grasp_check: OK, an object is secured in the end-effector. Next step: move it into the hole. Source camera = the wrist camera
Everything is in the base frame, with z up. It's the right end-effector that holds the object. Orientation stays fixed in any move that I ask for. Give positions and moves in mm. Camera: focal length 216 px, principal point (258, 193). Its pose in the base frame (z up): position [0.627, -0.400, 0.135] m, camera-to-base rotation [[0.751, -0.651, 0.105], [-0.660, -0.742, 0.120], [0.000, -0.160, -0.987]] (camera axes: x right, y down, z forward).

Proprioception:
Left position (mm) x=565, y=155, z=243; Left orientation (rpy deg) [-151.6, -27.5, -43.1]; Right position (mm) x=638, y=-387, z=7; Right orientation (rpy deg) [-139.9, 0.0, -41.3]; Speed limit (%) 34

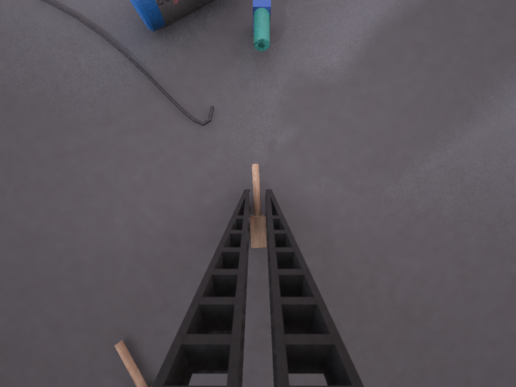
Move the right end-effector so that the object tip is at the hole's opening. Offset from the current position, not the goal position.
x=55, y=56, z=0
